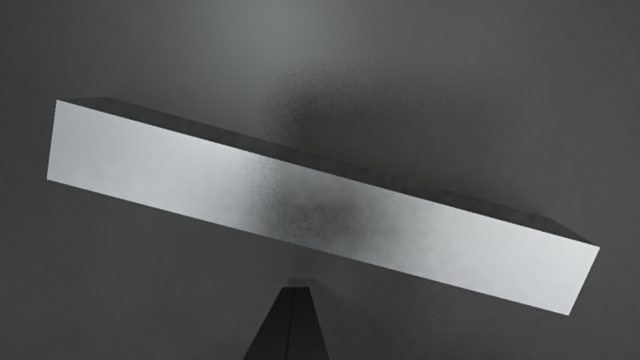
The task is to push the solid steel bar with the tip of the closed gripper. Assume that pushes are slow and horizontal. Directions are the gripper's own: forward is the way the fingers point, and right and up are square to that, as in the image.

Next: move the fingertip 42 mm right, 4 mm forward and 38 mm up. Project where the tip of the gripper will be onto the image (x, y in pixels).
(435, 172)

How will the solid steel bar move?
It slides, and turns counterclockwise by about 20° (seen from above).

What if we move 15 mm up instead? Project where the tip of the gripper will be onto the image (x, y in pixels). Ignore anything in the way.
(294, 251)

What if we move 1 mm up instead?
(296, 290)

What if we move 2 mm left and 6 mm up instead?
(288, 278)

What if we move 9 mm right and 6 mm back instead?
(324, 305)

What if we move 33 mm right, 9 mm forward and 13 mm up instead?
(397, 243)
